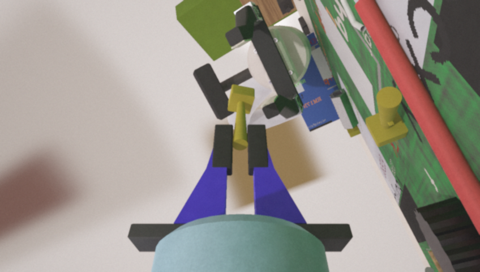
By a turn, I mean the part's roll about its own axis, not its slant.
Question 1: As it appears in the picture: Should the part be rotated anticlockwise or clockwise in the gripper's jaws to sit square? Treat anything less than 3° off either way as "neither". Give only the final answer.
Anticlockwise
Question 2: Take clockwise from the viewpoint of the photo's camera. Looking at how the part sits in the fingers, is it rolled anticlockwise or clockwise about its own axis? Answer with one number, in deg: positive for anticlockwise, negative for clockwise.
-12
